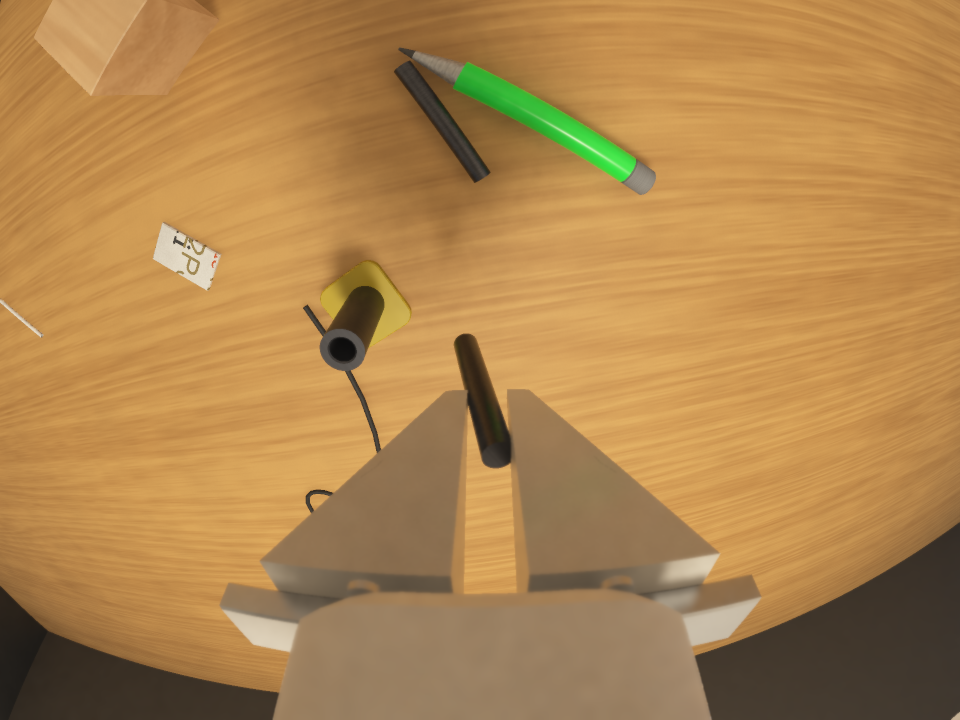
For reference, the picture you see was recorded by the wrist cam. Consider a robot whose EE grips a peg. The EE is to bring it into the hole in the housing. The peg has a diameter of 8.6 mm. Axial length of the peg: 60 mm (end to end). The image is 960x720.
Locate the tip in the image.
[465, 344]
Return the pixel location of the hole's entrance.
[342, 350]
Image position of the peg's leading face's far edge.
[462, 354]
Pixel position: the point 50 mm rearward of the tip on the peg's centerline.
[491, 430]
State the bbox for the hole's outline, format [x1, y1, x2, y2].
[329, 338, 355, 362]
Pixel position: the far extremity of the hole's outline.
[340, 361]
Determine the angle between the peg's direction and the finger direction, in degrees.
9°
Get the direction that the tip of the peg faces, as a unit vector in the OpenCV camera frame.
[-0.16, -0.49, 0.86]
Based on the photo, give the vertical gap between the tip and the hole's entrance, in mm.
5.2 mm
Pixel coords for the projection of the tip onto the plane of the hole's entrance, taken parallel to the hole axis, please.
[465, 337]
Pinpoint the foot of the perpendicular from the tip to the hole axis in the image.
[338, 357]
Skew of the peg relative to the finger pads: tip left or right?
Left
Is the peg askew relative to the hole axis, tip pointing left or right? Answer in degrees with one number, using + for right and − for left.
-7
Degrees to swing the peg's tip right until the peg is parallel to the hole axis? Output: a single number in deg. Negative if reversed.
7
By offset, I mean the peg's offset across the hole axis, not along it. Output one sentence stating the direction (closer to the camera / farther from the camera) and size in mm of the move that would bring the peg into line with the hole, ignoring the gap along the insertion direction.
Move it 18.3 mm farther from the camera.
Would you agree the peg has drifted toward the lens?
Yes
